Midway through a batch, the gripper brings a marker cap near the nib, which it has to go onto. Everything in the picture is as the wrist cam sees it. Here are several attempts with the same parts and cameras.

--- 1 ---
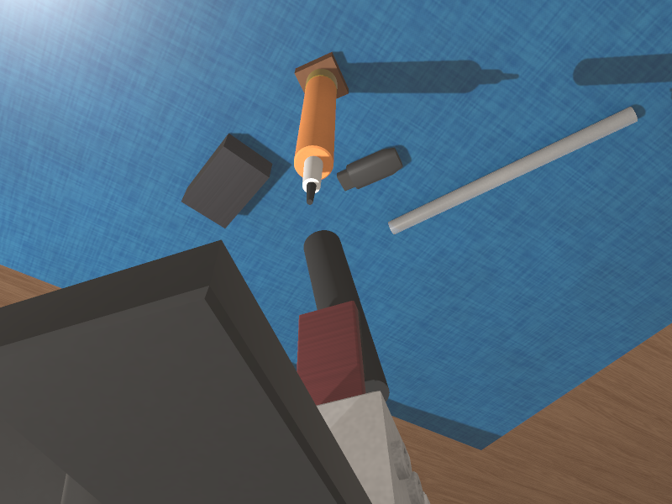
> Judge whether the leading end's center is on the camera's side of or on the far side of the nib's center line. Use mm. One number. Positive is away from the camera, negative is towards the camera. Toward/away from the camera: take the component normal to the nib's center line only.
-1.8

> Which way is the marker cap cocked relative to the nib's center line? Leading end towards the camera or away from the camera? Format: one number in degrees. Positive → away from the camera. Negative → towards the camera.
4

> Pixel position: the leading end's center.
(322, 245)

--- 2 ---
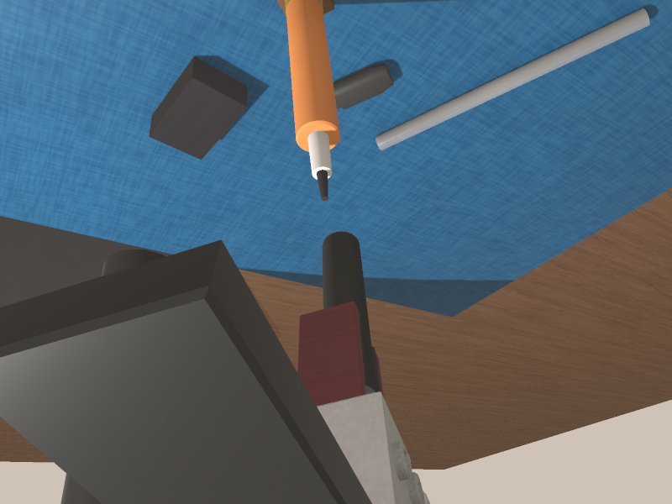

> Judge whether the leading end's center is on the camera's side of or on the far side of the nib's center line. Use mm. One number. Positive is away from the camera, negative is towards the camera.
3.3

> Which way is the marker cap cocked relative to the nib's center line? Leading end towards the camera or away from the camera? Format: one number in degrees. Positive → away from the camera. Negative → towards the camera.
22

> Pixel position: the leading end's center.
(340, 246)

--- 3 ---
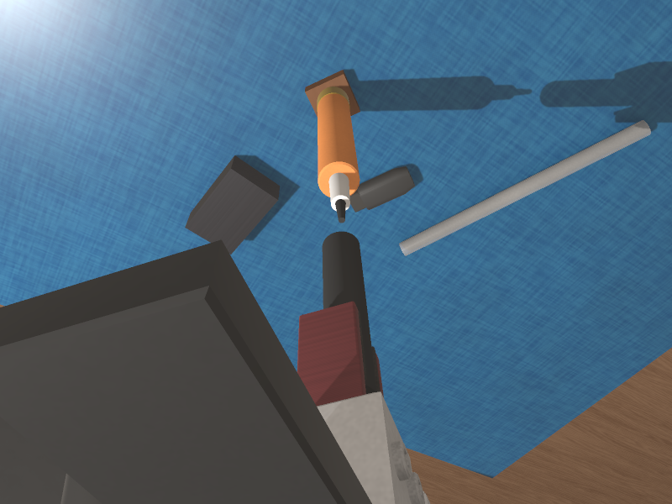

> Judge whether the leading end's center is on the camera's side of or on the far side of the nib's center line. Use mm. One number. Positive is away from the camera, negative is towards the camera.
1.2

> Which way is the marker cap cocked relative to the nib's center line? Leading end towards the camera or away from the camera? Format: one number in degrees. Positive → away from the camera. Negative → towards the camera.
0

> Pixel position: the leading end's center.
(340, 246)

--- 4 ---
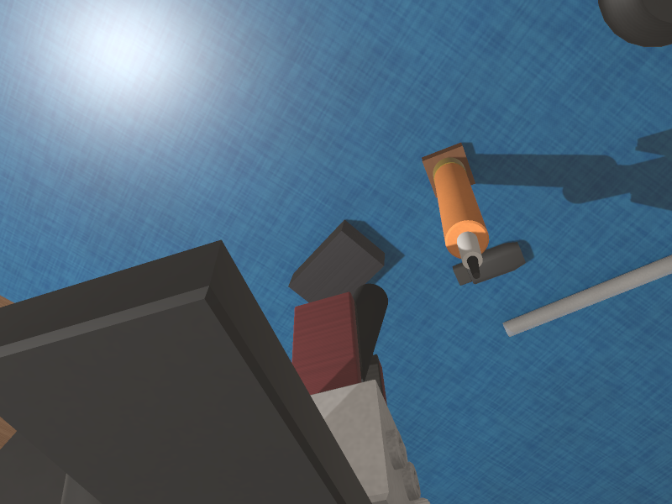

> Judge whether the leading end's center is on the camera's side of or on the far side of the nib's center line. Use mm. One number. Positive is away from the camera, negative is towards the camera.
4.5

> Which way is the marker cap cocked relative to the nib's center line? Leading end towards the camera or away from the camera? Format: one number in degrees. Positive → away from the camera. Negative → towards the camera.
14

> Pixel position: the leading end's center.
(370, 300)
